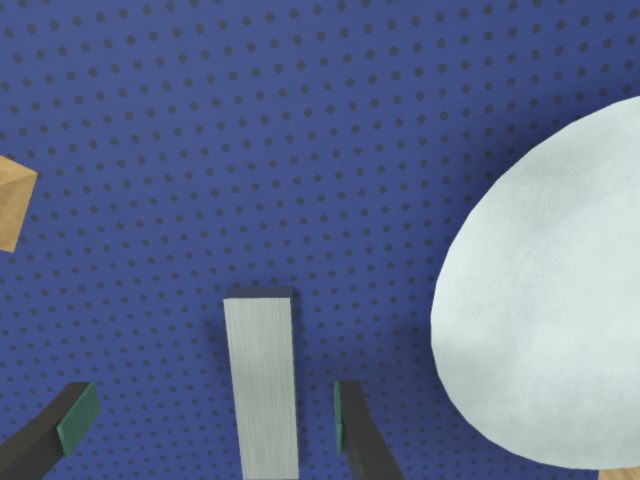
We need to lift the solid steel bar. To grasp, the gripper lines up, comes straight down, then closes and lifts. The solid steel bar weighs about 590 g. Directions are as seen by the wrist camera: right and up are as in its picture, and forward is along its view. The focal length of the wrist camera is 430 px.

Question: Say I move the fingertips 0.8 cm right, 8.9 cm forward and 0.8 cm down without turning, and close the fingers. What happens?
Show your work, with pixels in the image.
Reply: Open fingertips: (185, 357) and (342, 356)
Their height above the table: 0.5 cm
Way in: clear.
The fingers overlap it by 1.0 cm from their tips.
Width at the pads: 3.7 cm
Once gripped, the pads press on it head-on.
Weight: about 590 g
Center of mass: (265, 389), 2.2 cm horizontally from the middle of where it's gripped
The pads can hold that.
Answer: It's held firmly, and lifts cleanly.

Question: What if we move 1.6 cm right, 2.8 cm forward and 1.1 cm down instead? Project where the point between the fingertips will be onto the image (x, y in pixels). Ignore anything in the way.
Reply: (263, 398)

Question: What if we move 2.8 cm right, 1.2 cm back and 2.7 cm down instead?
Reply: (281, 477)
